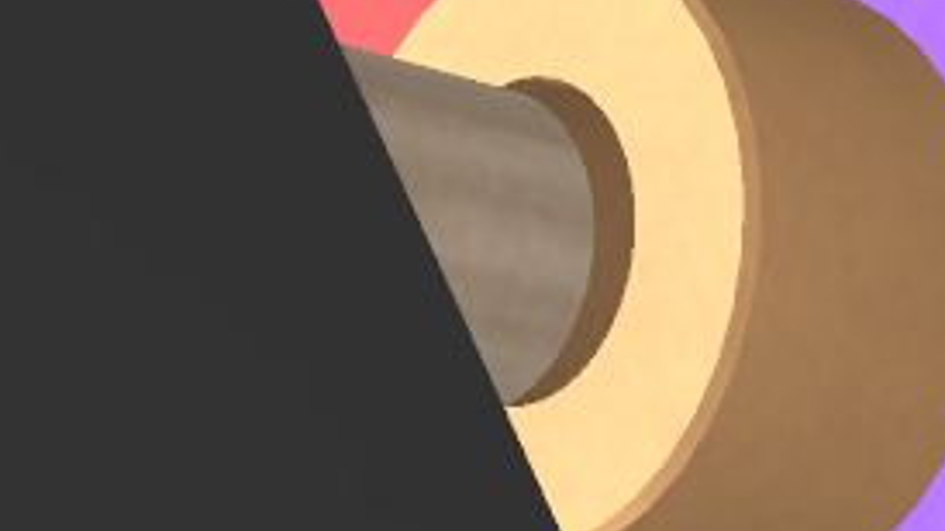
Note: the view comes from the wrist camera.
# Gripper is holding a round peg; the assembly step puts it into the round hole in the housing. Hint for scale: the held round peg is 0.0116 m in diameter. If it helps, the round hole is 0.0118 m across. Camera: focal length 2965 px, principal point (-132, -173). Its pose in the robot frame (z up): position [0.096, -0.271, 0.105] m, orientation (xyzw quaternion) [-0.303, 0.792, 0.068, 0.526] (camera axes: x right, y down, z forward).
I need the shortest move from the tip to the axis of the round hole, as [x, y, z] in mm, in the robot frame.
[1.2, 0.0, 0.0]
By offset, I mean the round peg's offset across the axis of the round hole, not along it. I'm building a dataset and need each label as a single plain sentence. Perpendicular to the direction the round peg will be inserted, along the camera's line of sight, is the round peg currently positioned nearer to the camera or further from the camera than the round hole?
It is positioned nearer to the camera.
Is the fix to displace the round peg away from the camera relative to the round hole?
Yes
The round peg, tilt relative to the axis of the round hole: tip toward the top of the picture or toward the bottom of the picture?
down
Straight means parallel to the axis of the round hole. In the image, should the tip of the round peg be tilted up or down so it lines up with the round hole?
up
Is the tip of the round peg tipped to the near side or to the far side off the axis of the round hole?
far side
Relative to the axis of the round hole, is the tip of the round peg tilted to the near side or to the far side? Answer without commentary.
far side
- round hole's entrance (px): (519, 239)
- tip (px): (473, 251)
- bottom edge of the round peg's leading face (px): (440, 416)
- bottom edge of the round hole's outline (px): (492, 404)
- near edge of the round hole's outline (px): (631, 260)
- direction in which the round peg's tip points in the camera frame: [0.84, 0.25, 0.48]
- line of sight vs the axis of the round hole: 50.4 degrees
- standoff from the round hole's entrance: 3 mm
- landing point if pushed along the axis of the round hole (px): (533, 263)
